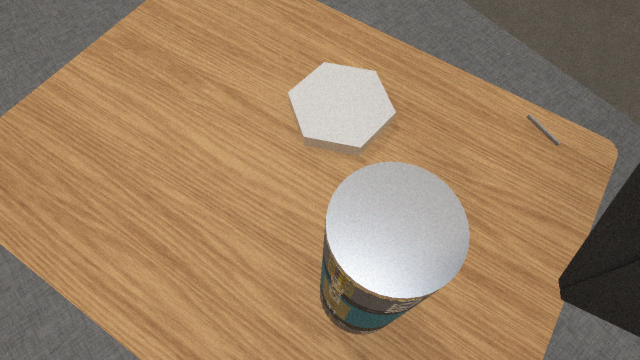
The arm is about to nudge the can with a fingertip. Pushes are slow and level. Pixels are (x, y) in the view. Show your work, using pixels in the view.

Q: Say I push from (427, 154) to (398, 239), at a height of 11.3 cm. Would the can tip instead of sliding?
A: Center of mass: (372, 268)
The push is 11.3 cm up, and the edge of the base is 2.6 cm past the center of mass.
Tipping takes table friction over about 0.2, and most tables have more.
Answer: Yes.
